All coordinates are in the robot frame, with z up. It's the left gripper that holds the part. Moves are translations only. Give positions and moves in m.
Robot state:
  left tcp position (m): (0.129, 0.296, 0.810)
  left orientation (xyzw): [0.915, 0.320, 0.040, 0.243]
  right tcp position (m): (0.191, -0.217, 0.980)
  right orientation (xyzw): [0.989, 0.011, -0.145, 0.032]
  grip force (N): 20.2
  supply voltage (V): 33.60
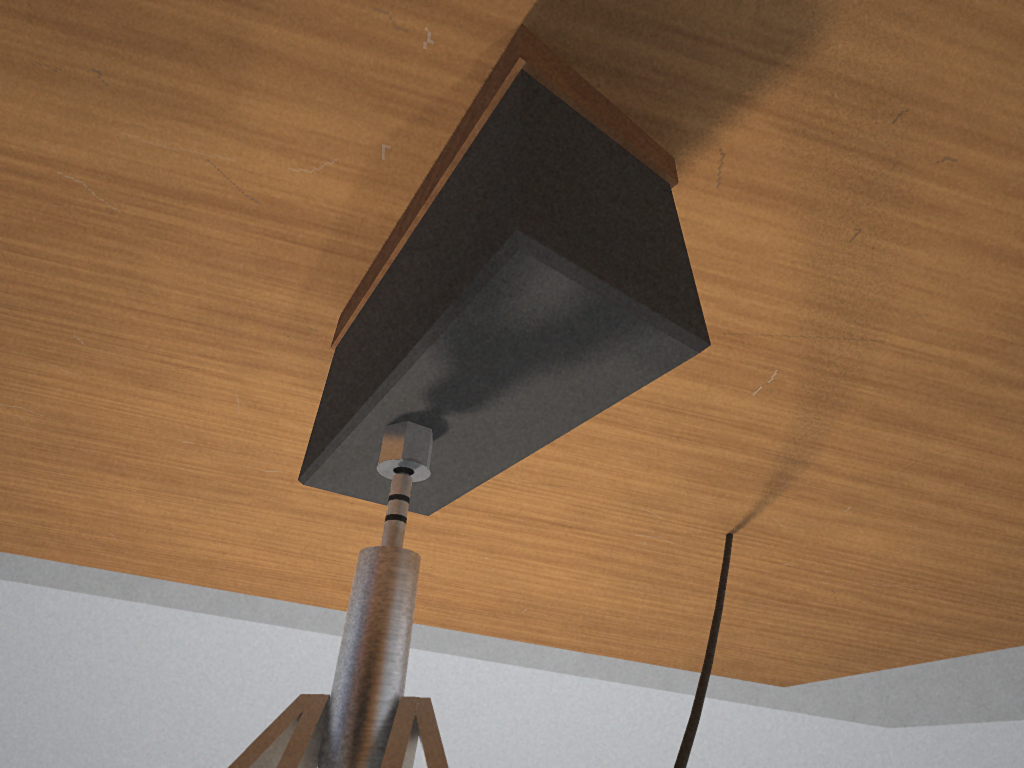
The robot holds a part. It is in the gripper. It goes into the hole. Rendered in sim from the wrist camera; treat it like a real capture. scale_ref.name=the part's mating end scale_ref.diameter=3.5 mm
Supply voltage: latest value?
33.60 V
